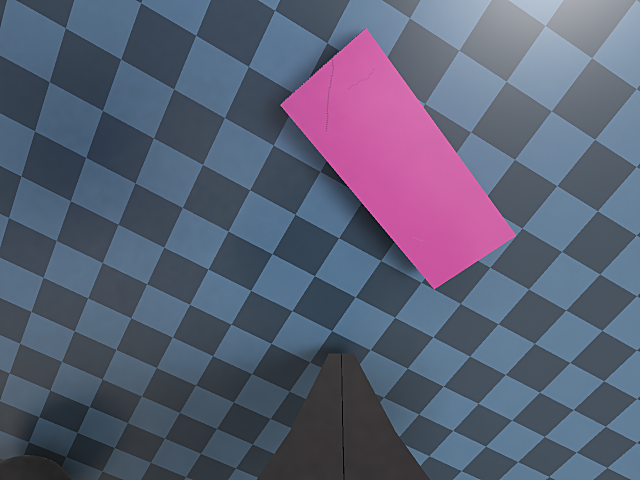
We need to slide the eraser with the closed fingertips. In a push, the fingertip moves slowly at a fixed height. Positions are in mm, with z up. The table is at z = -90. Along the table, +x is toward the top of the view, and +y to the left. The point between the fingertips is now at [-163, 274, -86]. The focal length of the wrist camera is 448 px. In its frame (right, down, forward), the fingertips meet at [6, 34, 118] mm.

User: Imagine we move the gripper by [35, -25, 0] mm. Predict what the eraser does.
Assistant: It slides, and turns counterclockwise by about 20° (seen from above).

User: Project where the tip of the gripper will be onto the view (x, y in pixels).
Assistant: [453, 251]
